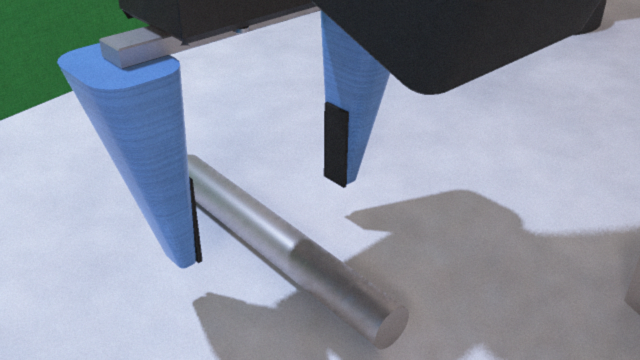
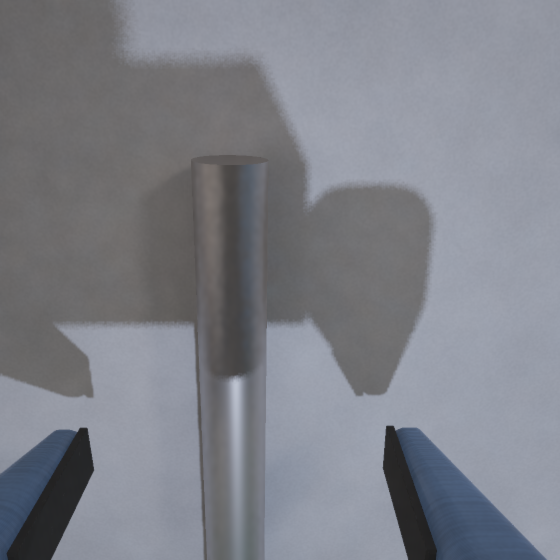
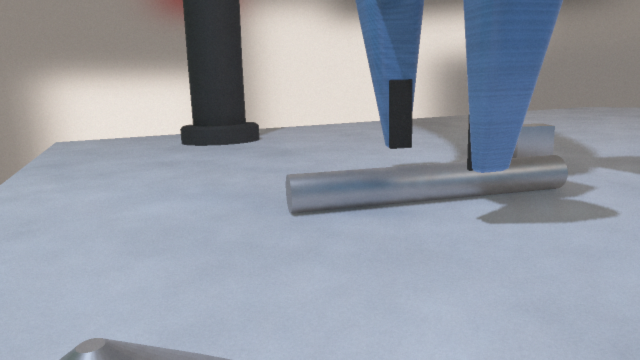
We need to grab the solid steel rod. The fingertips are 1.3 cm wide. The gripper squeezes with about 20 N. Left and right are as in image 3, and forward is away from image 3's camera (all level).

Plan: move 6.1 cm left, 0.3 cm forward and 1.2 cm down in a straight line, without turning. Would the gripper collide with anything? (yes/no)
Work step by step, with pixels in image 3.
Path of the gripper's tip: (434, 156) to (301, 186)
Height above the table: 2.0 cm to 0.8 cm
Nothing is in the way.
Answer: no
